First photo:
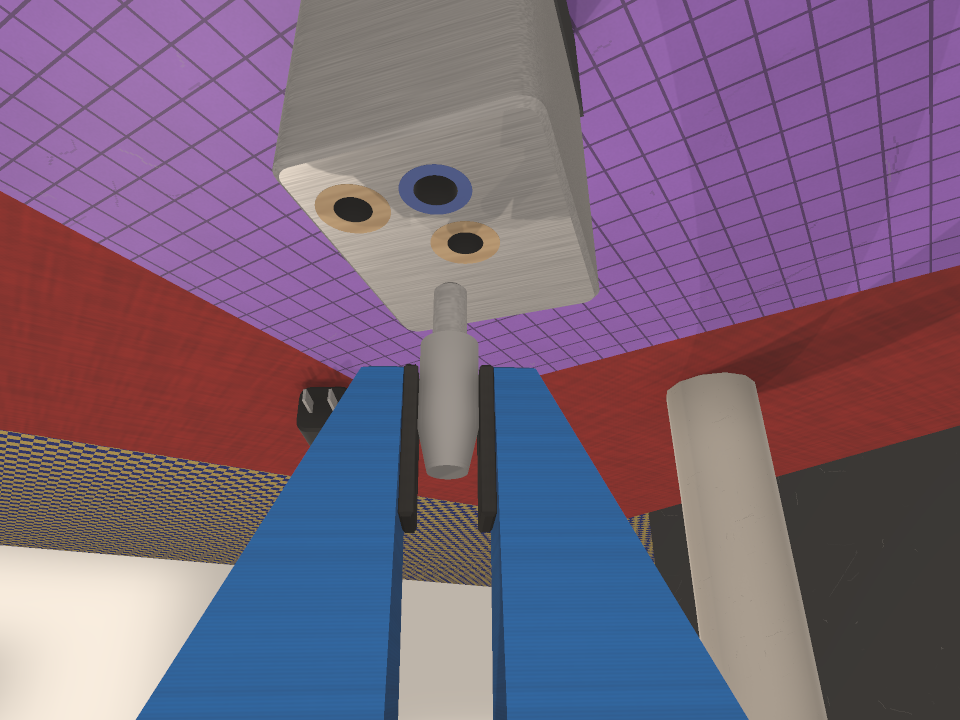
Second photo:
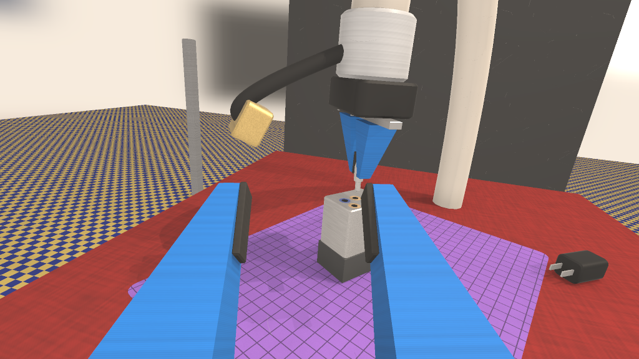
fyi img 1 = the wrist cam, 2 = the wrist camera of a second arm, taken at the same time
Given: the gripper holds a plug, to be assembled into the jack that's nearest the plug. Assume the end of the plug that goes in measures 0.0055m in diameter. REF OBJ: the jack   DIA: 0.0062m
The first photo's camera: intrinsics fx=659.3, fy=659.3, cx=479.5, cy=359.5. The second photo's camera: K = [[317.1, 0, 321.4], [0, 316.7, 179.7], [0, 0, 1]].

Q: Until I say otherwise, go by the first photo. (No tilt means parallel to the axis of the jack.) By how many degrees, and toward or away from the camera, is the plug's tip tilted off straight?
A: 2.5 degrees, away from the camera.
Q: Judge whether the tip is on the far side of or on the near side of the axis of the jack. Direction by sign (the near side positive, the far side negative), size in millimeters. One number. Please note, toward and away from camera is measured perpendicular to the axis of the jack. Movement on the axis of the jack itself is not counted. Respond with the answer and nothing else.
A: -0.3
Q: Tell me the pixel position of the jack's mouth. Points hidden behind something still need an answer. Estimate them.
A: [465, 243]
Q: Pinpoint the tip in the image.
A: [450, 288]
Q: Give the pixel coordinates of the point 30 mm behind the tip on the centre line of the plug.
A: [447, 459]
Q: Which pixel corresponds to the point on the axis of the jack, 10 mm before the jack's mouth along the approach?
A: [465, 292]
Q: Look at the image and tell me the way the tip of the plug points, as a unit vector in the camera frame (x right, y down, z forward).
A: [-0.01, -0.87, 0.49]
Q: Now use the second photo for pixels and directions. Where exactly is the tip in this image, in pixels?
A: [357, 190]
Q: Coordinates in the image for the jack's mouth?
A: [355, 198]
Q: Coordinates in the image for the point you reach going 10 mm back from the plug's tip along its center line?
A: [358, 181]
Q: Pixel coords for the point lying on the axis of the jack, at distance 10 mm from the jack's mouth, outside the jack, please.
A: [356, 188]
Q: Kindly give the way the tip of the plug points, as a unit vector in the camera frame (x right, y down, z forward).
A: [-0.04, 0.94, 0.35]
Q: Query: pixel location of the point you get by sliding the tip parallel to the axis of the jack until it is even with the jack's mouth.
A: [356, 199]
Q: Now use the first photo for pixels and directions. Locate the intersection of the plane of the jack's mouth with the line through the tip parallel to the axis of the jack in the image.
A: [451, 244]
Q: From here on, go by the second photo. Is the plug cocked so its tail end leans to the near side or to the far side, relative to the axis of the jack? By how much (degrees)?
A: near side, 1.5 degrees
